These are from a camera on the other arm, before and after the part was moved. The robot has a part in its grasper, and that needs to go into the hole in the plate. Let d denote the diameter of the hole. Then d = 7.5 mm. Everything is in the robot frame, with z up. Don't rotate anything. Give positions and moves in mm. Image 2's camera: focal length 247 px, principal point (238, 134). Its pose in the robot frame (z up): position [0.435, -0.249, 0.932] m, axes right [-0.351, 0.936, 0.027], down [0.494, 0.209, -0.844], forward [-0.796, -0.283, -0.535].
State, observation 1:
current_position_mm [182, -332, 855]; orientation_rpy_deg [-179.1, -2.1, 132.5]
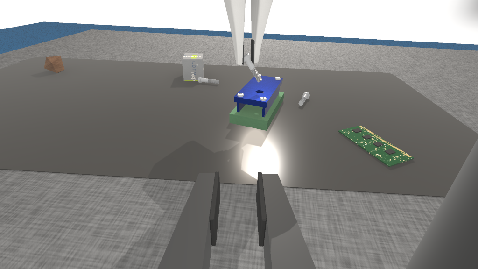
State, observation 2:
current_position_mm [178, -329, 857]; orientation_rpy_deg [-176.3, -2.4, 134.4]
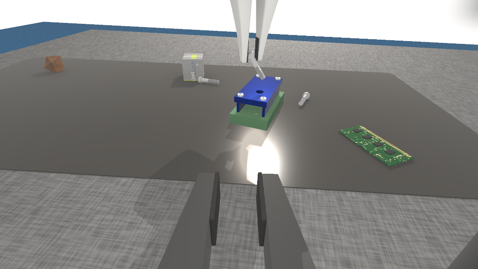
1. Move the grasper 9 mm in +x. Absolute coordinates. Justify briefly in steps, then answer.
Now at [178, -329, 857]
Move by [9, 0, 0]
x: 178 + 9 = 187
y: -329 + 0 = -329
z: 857 + 0 = 857
So: [187, -329, 857]
